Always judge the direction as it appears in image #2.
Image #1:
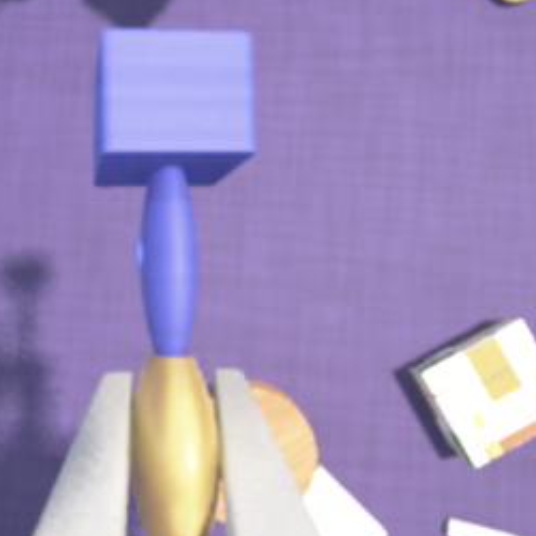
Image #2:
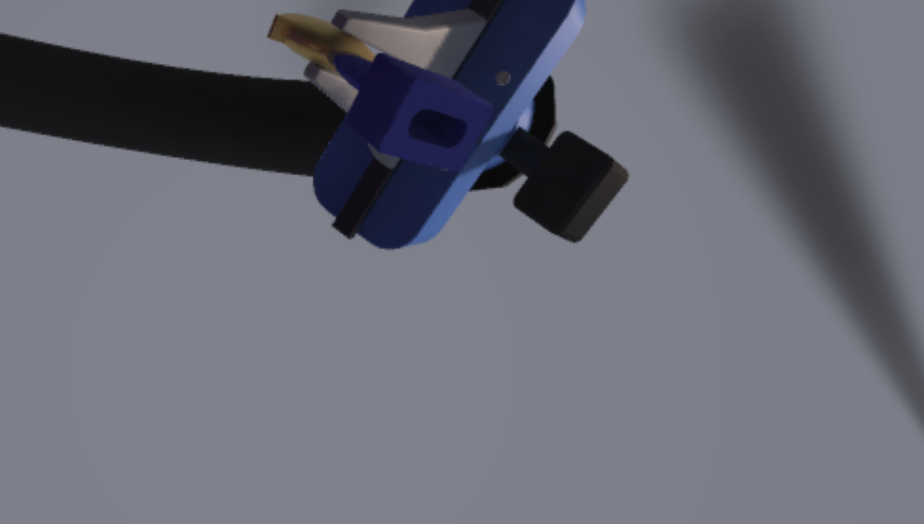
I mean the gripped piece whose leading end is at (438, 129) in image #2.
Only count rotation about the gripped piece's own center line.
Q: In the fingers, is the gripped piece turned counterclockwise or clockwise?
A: counterclockwise

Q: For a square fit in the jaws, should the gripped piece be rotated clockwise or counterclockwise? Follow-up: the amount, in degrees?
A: clockwise, 7°
